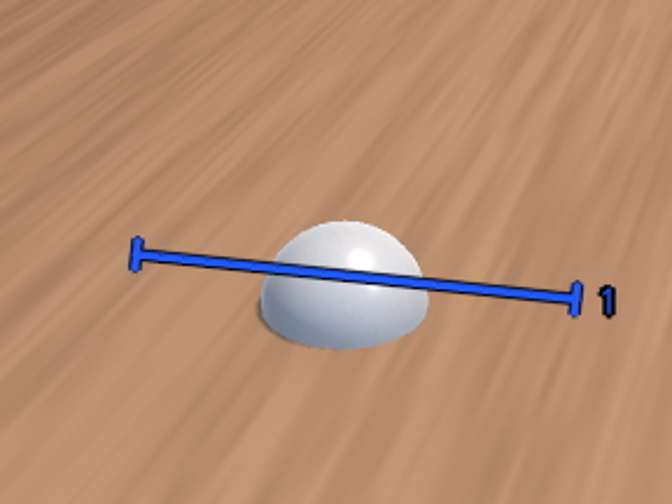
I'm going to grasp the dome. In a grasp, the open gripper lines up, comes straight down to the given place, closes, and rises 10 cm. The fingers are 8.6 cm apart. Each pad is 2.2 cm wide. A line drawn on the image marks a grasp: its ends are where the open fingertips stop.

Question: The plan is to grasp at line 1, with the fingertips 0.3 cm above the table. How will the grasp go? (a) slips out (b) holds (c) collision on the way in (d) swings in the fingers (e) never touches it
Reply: b
